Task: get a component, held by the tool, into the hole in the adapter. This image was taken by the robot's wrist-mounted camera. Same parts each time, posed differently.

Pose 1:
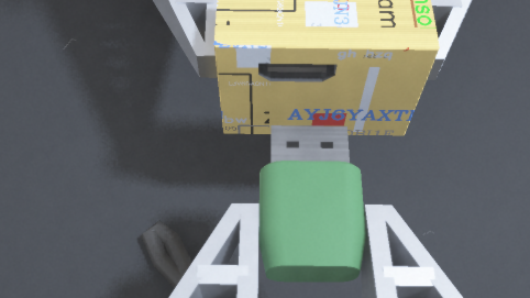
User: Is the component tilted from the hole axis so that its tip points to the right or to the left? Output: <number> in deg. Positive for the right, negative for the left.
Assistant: 0.1
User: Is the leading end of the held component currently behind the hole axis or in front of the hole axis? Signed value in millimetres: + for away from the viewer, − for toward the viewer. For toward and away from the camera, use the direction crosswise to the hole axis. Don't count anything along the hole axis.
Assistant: 4.4
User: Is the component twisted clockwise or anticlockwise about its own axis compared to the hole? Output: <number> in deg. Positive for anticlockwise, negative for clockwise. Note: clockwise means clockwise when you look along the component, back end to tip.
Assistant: -0.2
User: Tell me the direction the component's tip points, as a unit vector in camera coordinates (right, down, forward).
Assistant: [0.00, -0.89, 0.46]

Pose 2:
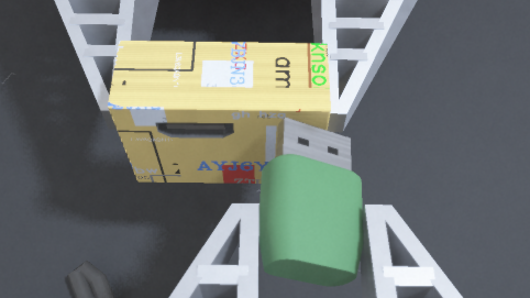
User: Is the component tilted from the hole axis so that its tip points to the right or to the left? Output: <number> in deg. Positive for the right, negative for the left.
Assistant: 2.5
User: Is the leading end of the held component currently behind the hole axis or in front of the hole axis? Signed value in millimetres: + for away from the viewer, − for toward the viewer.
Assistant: -2.5
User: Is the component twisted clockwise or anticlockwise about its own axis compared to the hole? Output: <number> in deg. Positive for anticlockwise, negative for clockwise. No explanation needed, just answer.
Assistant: -24.6
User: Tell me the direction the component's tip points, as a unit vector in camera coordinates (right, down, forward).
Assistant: [0.05, -0.88, 0.48]

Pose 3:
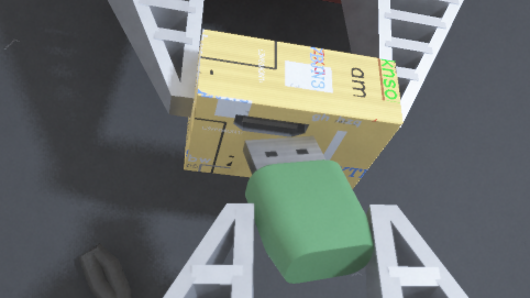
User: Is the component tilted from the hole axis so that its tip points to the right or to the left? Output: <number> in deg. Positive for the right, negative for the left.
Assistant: -17.8
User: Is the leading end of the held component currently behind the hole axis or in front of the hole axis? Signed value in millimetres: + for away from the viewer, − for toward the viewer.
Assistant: -1.1
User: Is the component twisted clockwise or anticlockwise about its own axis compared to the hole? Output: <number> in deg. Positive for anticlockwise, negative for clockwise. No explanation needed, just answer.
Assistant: -1.0
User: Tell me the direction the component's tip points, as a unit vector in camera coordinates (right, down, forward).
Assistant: [-0.30, -0.73, 0.61]

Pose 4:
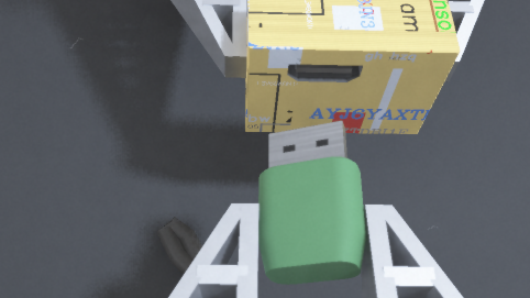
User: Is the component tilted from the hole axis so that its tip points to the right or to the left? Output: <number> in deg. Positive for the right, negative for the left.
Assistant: 1.7
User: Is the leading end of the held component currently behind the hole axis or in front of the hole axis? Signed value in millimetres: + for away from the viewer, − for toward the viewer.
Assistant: 0.3
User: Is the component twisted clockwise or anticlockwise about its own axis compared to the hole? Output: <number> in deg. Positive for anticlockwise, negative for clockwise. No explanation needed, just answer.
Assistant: 21.9
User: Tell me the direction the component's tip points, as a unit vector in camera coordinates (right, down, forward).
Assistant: [0.00, -0.88, 0.48]

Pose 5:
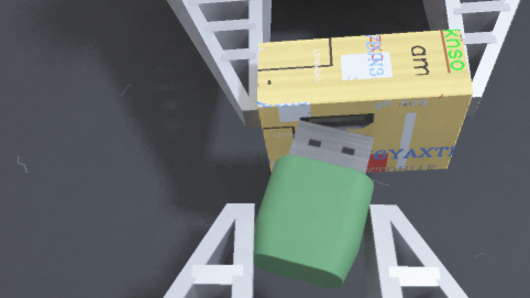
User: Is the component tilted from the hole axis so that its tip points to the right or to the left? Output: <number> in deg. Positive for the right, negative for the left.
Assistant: 16.4
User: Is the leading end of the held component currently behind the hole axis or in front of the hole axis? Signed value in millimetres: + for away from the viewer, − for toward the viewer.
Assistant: -5.4
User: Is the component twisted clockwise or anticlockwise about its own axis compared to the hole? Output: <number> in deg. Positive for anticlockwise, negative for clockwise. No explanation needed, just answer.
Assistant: -4.2
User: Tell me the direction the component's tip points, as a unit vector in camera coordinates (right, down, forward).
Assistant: [0.28, -0.85, 0.44]
